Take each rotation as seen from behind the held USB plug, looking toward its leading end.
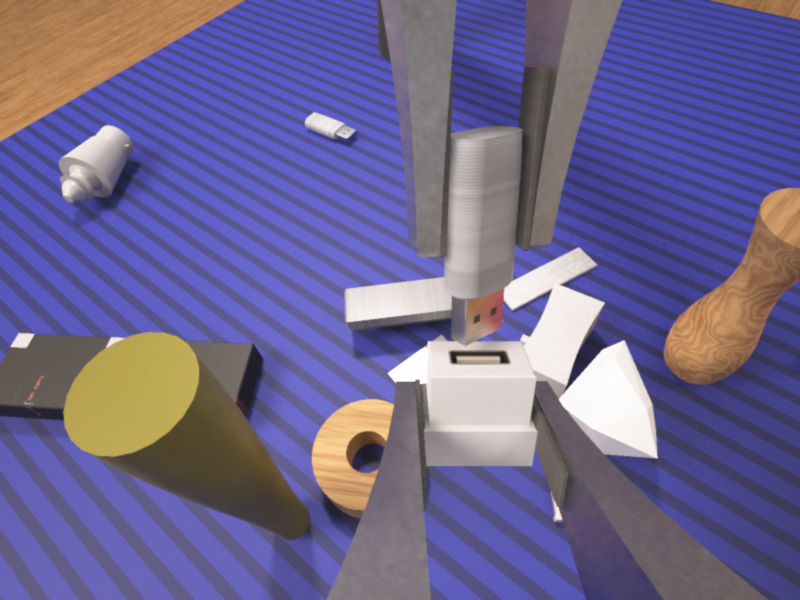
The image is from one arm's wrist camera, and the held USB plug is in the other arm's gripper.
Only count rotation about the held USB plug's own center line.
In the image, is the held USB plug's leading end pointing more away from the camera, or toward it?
Away
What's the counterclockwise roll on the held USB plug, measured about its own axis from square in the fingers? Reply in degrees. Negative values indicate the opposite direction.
+28
